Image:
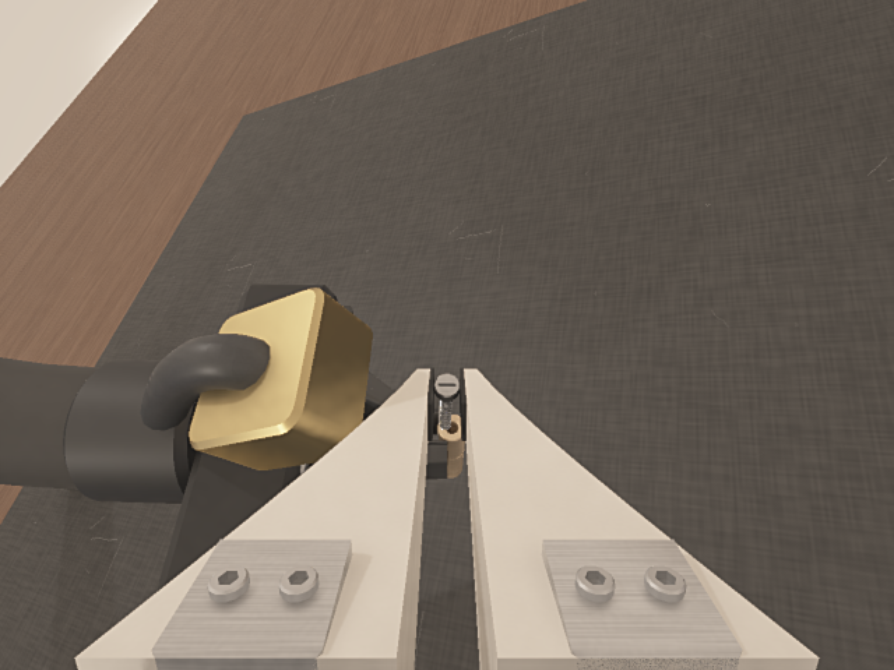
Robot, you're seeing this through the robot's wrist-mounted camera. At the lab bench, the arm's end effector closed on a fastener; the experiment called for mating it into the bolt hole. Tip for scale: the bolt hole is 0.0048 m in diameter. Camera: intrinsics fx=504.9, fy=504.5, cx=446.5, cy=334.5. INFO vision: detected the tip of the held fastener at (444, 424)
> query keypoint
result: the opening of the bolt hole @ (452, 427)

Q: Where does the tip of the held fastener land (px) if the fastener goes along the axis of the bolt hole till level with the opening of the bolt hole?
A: (445, 433)
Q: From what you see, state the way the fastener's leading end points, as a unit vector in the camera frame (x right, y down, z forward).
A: [-0.02, 0.51, 0.86]
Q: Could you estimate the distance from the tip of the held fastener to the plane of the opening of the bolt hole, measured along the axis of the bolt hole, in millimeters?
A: 9 mm
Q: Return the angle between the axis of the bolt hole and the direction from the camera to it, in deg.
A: 20.0°
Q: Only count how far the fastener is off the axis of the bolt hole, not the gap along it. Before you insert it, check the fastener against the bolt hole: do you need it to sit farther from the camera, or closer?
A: Farther
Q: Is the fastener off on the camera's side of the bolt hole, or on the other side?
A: the camera's side
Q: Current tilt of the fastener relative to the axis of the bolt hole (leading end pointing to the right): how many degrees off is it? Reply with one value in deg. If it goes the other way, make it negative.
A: -1.3
